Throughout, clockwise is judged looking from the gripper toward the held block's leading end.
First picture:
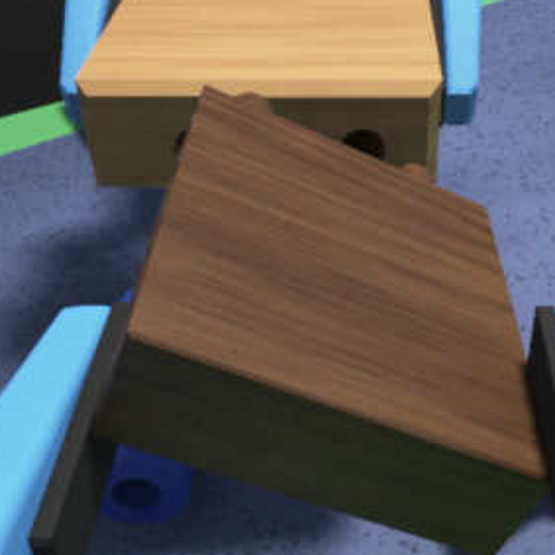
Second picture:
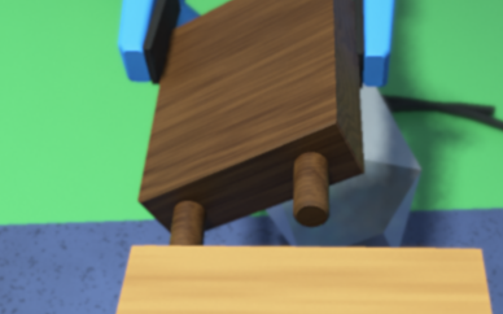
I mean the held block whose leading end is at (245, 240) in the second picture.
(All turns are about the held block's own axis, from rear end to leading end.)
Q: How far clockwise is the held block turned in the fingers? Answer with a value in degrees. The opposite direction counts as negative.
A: 25
